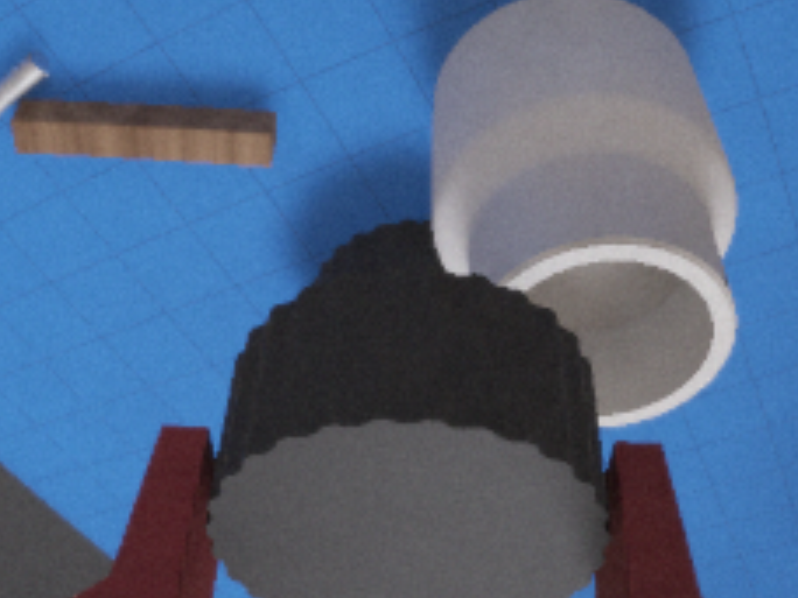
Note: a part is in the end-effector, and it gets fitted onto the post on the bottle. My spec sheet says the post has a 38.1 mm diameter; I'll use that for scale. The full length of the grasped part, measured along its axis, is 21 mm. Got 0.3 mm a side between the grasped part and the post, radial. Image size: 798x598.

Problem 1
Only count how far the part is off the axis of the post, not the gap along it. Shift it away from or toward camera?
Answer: Away
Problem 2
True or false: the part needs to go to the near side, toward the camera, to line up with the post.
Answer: False
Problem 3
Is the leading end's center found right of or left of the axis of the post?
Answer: left
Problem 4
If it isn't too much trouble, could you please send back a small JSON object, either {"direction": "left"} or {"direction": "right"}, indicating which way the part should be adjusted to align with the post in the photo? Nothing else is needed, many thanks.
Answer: {"direction": "right"}
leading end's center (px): [412, 401]
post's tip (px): [605, 344]
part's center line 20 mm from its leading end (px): [407, 542]
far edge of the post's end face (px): [602, 427]
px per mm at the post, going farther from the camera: 5.0
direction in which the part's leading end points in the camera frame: [0.06, -0.71, 0.70]
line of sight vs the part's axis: 49 degrees
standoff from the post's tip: 20.1 mm
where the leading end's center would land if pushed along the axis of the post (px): [416, 287]
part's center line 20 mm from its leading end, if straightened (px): [407, 542]
